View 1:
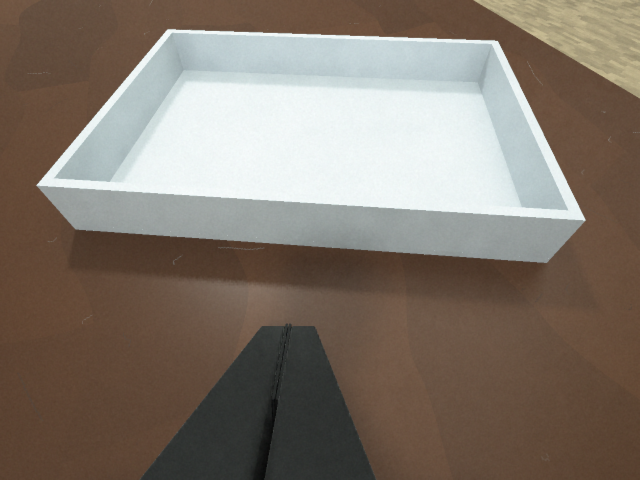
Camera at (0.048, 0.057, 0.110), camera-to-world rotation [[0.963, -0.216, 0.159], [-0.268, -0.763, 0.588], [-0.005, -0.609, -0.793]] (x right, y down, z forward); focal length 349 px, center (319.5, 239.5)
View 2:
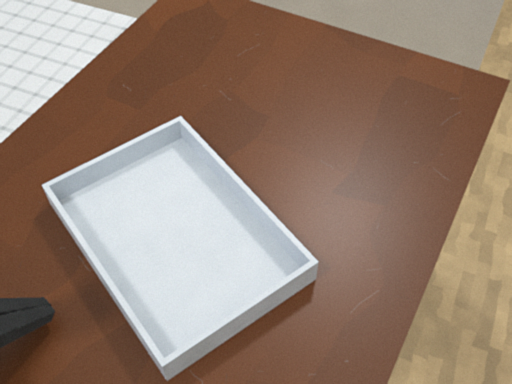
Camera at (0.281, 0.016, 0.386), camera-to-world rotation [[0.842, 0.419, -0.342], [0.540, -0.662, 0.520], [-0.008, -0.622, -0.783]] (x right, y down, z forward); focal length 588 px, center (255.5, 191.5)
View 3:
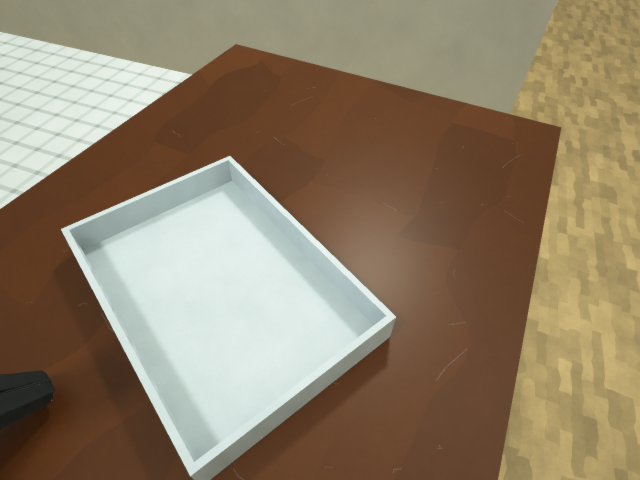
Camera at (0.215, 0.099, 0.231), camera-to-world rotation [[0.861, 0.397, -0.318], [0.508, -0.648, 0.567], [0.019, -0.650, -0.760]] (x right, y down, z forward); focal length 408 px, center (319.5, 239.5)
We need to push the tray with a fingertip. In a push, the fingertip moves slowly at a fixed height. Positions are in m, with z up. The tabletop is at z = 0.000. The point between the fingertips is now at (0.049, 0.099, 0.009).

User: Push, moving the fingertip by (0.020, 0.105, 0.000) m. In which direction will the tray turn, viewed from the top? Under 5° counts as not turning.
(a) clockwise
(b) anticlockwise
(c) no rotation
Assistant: a
